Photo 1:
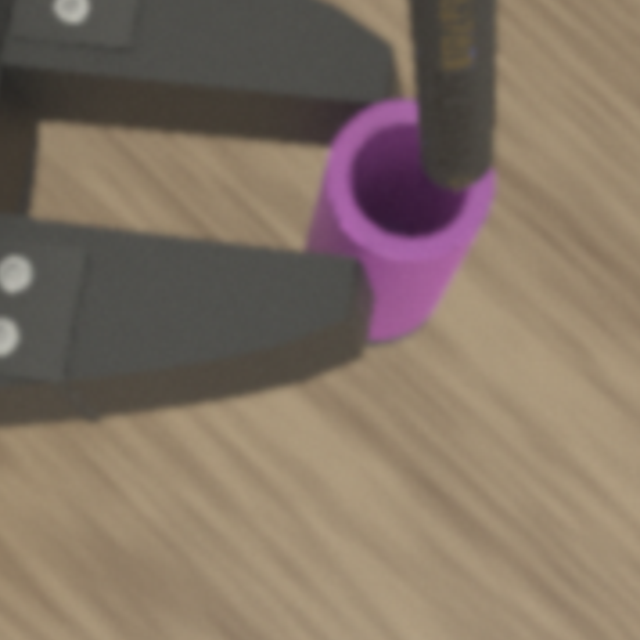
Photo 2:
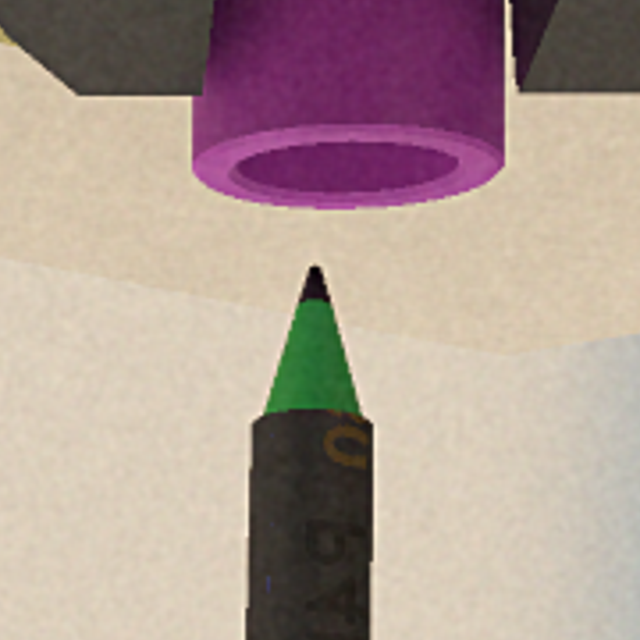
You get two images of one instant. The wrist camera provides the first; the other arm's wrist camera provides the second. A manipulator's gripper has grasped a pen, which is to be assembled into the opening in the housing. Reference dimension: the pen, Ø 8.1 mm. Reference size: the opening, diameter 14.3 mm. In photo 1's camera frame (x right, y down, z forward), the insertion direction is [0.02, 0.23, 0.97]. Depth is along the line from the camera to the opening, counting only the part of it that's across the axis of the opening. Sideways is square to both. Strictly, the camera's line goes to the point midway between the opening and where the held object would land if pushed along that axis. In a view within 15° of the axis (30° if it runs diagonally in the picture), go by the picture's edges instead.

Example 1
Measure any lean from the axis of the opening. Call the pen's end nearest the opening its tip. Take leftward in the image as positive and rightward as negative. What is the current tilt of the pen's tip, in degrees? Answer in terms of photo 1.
-8°

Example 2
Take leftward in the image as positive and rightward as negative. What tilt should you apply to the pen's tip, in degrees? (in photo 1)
8°

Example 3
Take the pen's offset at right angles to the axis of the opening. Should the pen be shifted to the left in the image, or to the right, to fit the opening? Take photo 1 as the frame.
It should be shifted to the left.

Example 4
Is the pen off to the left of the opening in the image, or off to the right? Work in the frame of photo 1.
It's off to the right.
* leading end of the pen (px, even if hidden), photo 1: [458, 184]
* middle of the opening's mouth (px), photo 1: [410, 178]
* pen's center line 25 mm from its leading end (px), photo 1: [456, 111]
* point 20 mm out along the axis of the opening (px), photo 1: [433, 122]
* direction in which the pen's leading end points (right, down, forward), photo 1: [0.17, 0.23, 0.96]
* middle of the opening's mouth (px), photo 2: [346, 173]
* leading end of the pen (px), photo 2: [315, 267]
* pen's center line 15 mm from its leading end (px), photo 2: [311, 483]
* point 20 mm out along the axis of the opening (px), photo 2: [344, 481]
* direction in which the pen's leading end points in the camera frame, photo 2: [0.04, -0.98, 0.20]
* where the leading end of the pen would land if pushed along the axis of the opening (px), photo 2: [316, 193]
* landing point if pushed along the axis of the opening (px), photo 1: [452, 197]

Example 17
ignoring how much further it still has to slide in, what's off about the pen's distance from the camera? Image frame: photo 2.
it's too far

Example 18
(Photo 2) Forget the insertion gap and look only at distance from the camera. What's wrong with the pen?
Too far from the camera.
